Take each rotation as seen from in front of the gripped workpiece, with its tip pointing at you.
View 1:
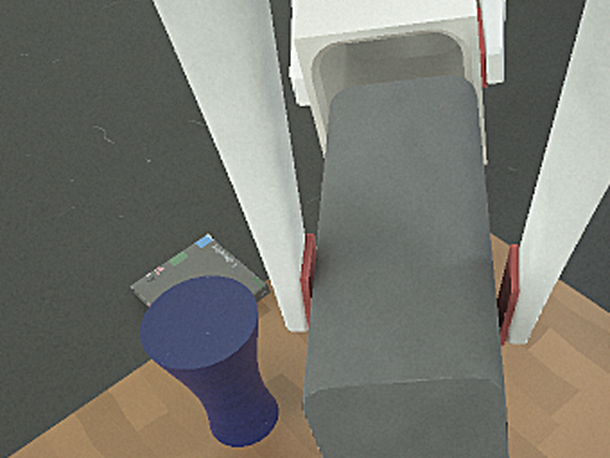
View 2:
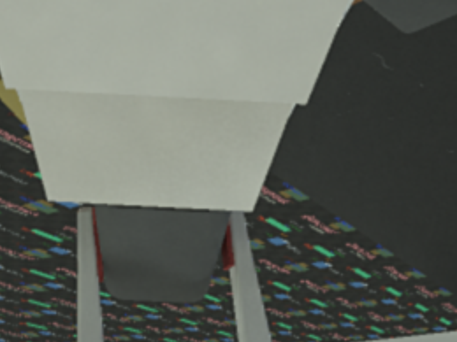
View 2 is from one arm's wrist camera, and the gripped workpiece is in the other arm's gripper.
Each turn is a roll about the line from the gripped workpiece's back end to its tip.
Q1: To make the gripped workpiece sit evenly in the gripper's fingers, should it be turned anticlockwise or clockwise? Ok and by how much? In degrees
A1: 9.4° anticlockwise

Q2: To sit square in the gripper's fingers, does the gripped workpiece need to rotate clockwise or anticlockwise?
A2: anticlockwise

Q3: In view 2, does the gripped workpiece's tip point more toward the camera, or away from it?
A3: toward
